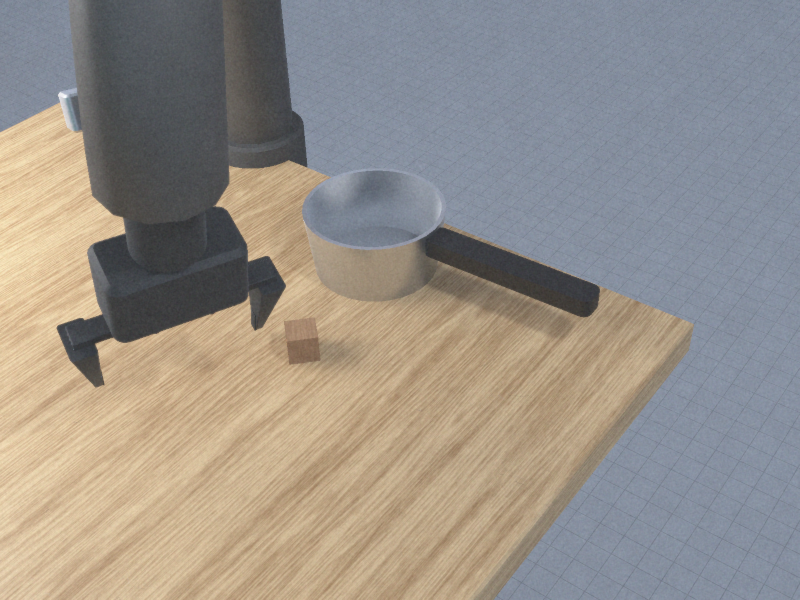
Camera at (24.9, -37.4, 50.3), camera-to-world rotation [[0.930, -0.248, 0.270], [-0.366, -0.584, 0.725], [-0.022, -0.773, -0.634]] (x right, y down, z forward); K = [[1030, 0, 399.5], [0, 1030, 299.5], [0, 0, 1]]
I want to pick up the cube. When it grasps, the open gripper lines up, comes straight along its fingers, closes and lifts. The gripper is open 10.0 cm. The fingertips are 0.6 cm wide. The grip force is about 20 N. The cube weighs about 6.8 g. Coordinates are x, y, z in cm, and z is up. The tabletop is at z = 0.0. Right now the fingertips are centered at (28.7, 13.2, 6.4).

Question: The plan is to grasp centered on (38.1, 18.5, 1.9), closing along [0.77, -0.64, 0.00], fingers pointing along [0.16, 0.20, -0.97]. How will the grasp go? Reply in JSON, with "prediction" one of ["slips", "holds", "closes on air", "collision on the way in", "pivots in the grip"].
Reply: {"prediction": "slips"}
